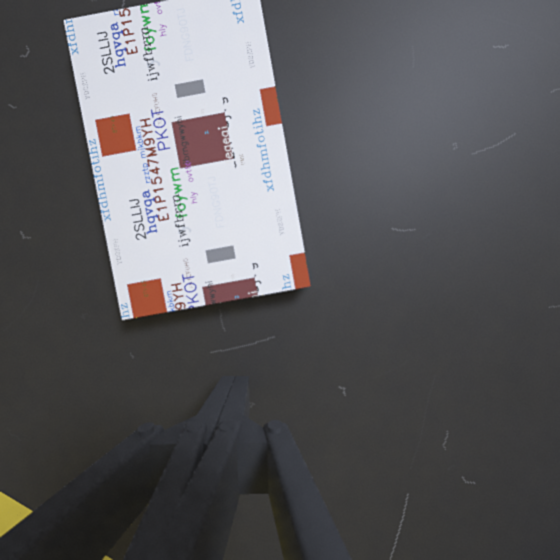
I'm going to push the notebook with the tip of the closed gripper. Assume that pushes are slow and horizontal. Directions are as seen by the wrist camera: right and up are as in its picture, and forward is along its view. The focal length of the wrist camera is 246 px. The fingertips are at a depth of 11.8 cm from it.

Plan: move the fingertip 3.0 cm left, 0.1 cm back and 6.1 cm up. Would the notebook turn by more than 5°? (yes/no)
yes

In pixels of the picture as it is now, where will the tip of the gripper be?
(170, 265)

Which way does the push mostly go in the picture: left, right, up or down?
up

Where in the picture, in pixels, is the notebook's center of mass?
(193, 160)

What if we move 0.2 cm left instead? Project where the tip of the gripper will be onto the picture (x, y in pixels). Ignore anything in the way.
(232, 392)
